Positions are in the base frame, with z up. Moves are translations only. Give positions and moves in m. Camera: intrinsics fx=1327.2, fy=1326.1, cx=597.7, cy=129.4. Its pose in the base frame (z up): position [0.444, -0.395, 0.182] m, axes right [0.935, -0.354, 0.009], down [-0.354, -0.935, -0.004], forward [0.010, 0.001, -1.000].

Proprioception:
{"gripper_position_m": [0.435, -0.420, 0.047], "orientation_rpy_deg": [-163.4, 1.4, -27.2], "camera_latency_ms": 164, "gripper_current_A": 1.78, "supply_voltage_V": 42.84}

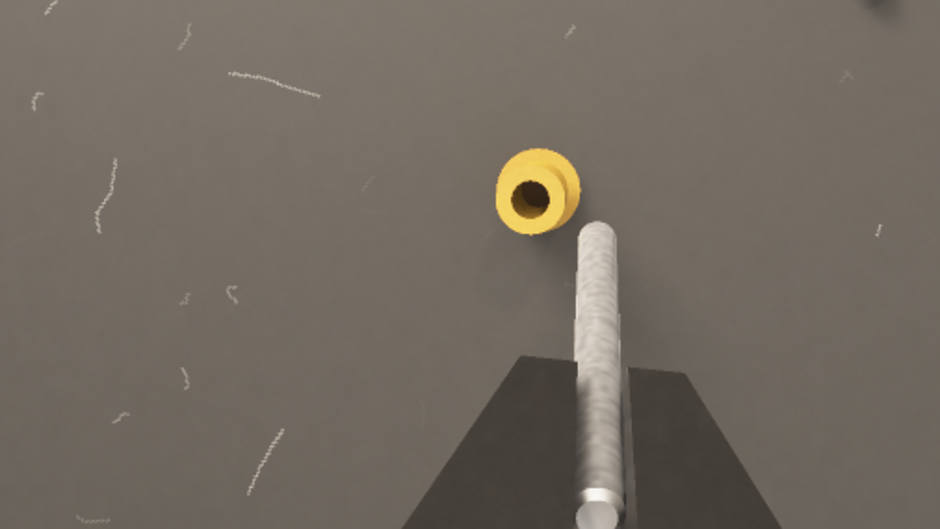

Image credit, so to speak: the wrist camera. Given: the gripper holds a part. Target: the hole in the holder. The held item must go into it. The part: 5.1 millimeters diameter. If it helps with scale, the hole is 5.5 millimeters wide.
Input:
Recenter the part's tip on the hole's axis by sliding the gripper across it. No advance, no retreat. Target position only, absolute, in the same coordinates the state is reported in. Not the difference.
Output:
[0.428, -0.412, 0.047]
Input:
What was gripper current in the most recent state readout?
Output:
1.78 A
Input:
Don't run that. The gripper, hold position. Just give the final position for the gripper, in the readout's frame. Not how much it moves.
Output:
[0.435, -0.420, 0.047]
